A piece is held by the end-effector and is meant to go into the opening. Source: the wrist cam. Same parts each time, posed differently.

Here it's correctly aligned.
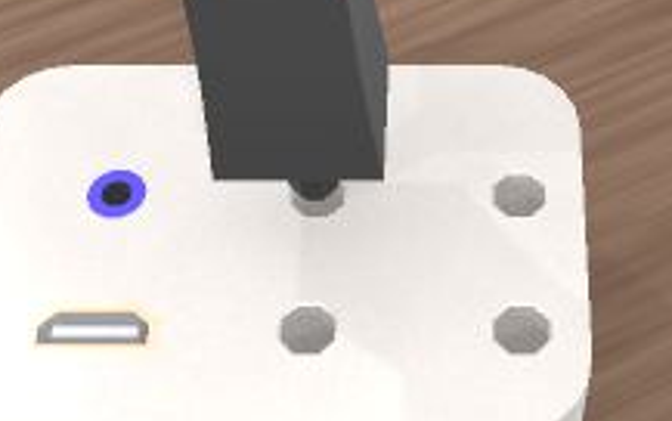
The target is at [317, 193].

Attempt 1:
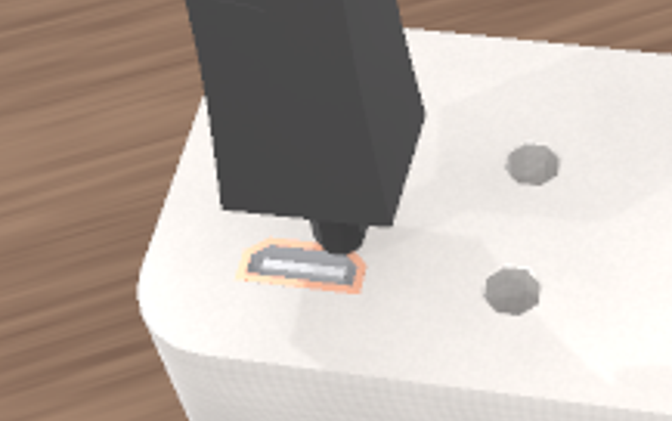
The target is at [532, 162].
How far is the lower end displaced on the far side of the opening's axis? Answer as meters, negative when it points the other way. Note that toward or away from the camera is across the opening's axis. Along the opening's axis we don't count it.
-0.0119

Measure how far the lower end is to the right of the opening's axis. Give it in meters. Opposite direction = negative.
-0.0265

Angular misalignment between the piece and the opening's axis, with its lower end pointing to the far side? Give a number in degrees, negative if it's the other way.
-6
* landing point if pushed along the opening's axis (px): [343, 244]

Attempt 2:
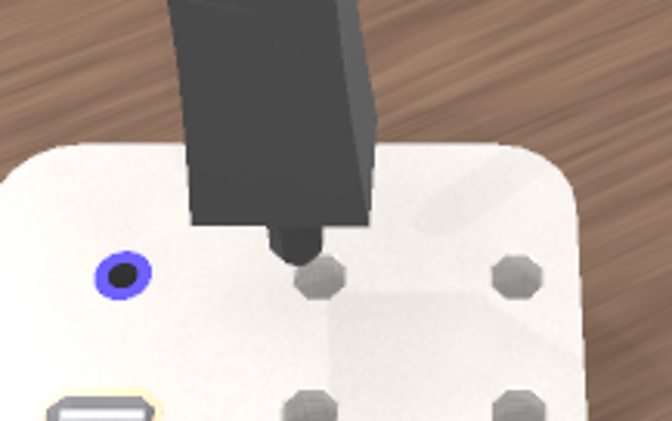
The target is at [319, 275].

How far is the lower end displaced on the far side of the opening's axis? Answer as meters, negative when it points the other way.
-0.0029

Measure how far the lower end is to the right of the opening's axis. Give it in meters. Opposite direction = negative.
-0.0021

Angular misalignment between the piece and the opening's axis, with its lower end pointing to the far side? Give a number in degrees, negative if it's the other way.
-10
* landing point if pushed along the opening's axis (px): [308, 295]

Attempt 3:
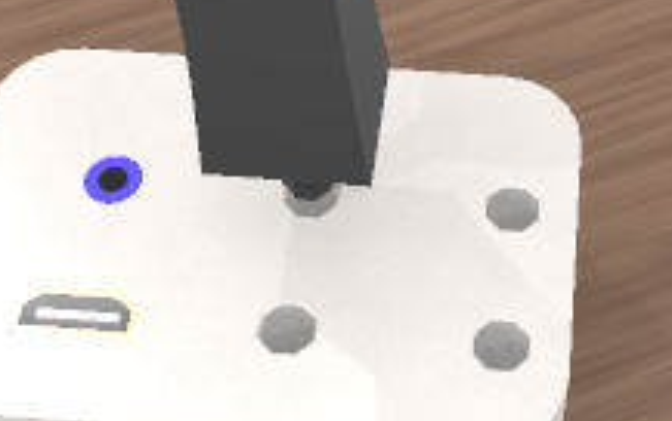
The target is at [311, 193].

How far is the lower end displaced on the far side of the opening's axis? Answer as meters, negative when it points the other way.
0.0001

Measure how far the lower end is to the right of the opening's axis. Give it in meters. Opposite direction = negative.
0.0000

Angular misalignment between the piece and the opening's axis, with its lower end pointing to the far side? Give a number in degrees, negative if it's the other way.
0
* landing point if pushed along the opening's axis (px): [311, 192]

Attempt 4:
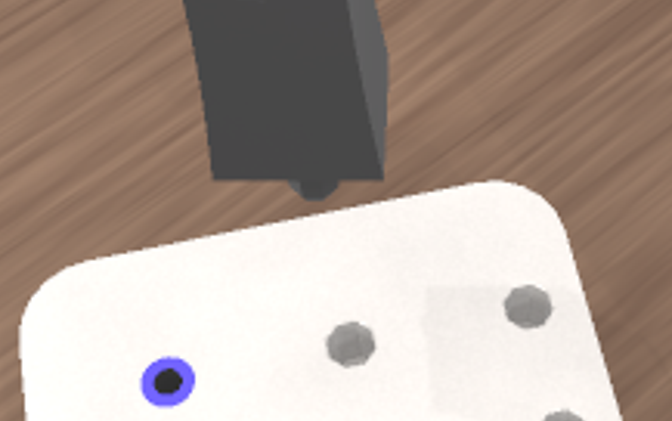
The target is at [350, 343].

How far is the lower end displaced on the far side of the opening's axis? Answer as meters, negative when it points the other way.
0.0127

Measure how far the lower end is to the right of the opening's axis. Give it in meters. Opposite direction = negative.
-0.0001

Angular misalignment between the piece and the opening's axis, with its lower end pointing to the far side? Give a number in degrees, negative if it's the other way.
-5
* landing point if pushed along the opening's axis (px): [334, 270]

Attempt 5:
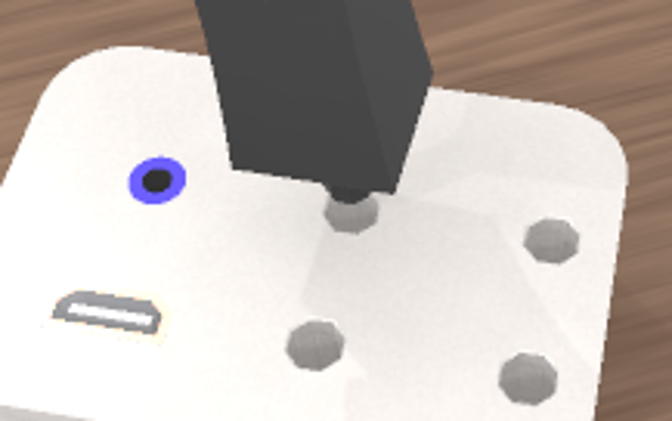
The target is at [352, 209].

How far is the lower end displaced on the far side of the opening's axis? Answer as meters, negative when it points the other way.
0.0017

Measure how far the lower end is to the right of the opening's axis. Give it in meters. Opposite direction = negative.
0.0004

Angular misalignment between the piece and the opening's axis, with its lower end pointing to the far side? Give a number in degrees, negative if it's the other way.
-1
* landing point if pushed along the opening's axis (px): [353, 199]

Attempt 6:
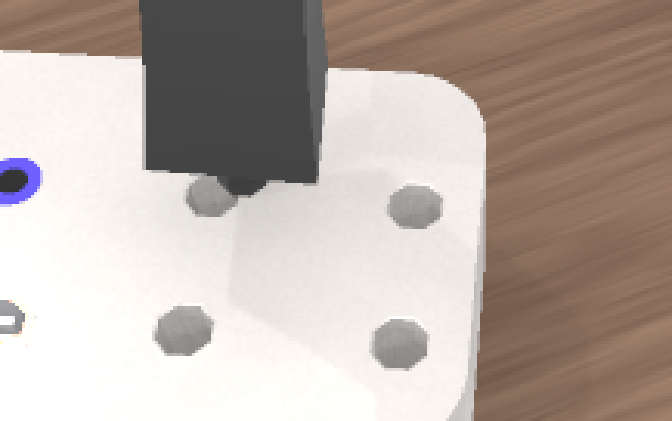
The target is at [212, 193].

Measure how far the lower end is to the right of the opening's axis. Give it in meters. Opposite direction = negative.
0.0044

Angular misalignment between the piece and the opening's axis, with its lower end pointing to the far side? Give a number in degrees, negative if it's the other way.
3
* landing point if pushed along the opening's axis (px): [244, 184]

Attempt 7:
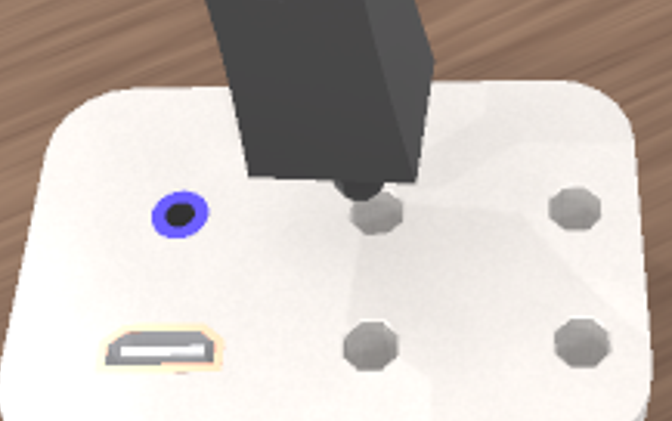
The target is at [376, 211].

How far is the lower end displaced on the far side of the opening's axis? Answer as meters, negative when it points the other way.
0.0008

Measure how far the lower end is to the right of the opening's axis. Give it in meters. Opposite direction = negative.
-0.0014

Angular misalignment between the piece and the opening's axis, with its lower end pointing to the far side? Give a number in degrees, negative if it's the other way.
-1
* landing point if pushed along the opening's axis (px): [366, 208]
